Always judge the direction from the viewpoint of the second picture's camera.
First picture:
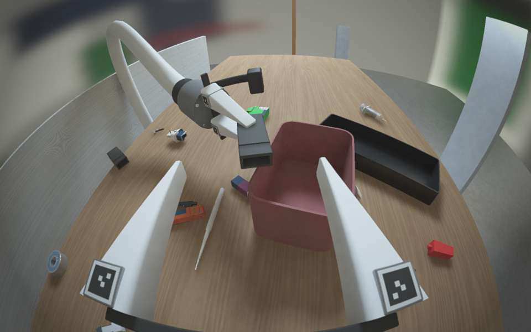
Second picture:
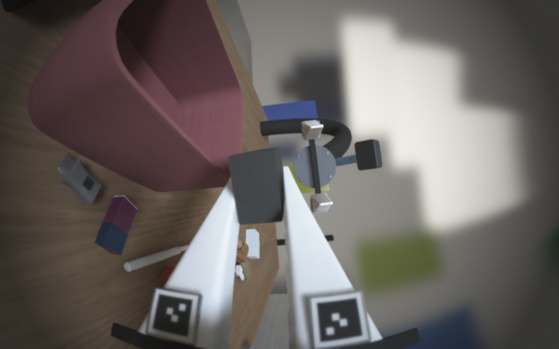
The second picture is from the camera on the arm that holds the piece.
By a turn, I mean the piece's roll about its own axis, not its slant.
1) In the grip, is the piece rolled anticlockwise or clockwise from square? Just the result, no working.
anticlockwise
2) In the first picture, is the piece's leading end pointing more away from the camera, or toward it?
toward
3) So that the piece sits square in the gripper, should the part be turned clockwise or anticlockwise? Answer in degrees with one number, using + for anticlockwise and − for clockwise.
-5.8
